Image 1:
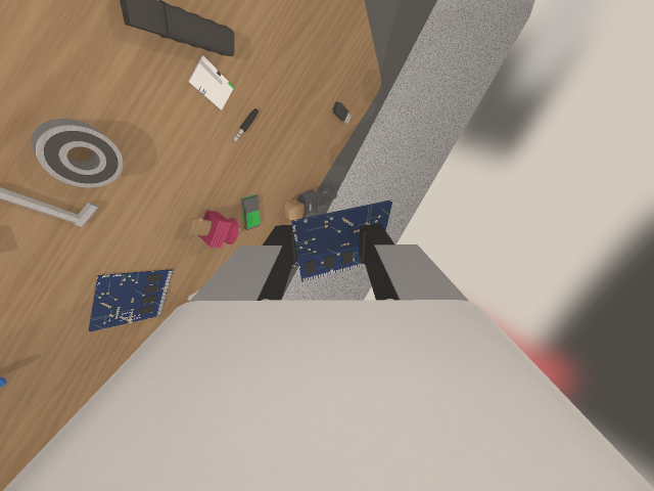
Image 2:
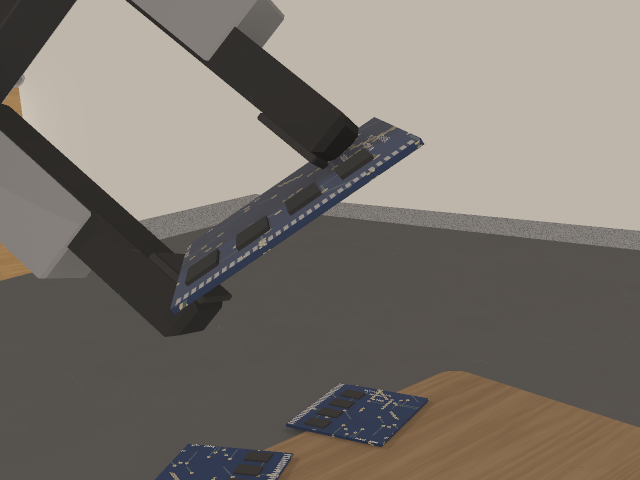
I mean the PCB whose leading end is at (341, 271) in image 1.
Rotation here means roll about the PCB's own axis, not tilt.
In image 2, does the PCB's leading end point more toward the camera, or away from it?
Toward
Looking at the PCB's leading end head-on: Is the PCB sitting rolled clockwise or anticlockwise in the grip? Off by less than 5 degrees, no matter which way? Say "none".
Clockwise
